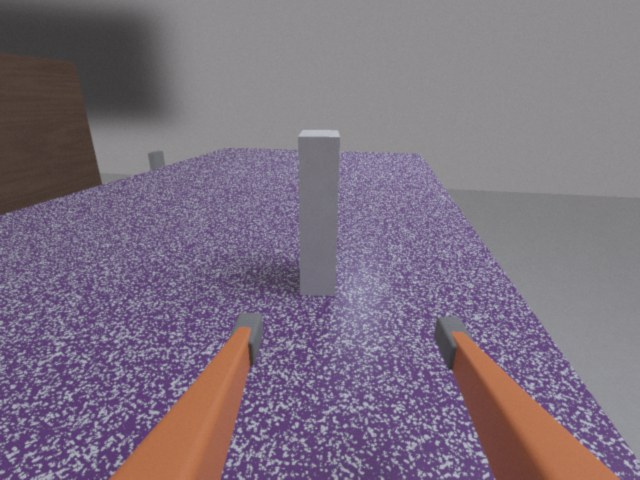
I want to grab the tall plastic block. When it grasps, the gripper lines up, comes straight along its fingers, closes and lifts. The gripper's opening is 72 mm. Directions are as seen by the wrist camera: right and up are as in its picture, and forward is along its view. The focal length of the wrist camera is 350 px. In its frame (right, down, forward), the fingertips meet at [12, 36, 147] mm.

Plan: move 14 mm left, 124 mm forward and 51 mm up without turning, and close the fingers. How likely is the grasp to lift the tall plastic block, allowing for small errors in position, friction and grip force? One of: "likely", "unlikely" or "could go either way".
could go either way

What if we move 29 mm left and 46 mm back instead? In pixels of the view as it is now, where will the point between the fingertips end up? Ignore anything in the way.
[261, 365]

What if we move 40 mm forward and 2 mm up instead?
[342, 303]
